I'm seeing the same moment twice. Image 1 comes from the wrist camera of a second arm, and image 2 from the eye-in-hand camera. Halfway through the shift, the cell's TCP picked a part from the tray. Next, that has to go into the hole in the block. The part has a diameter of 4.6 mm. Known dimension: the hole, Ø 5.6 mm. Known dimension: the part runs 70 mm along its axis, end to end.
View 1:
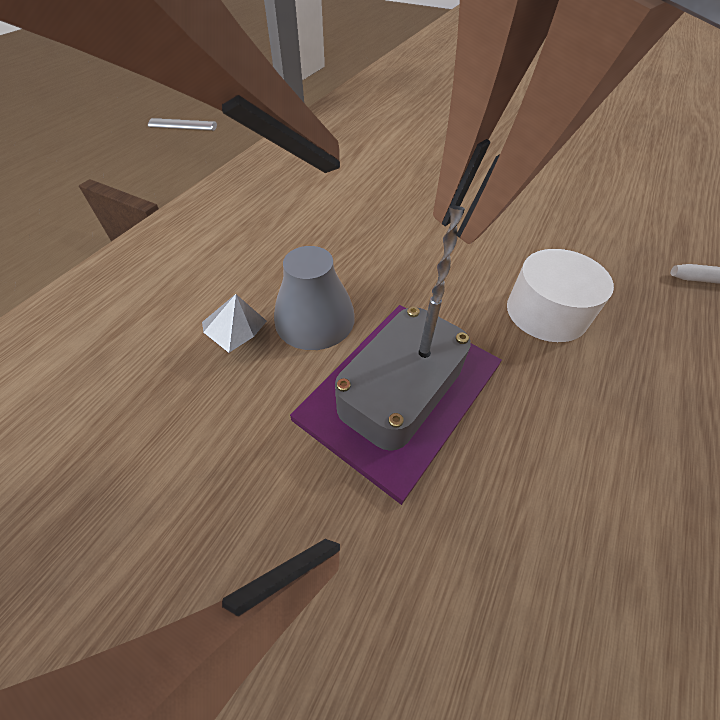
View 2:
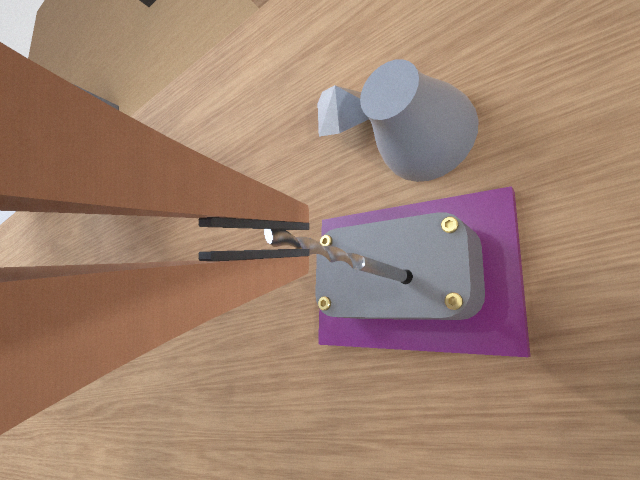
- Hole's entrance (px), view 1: (424, 352)
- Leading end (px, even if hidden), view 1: (424, 350)
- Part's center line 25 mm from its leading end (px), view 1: (433, 310)
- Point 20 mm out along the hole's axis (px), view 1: (431, 322)
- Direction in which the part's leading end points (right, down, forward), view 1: [0.01, 0.60, 0.80]
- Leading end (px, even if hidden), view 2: (401, 275)
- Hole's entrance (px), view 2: (405, 276)
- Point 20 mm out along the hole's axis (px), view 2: (380, 269)
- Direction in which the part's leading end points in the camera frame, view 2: [0.59, 0.20, 0.78]
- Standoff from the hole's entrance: 2.4 mm
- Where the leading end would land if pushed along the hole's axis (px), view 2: (404, 276)
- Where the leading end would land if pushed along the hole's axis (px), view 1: (423, 353)

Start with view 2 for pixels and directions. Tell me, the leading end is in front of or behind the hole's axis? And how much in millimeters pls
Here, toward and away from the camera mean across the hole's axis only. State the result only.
0.5 mm behind

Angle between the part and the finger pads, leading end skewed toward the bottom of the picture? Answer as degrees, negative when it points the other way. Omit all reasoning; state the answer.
12
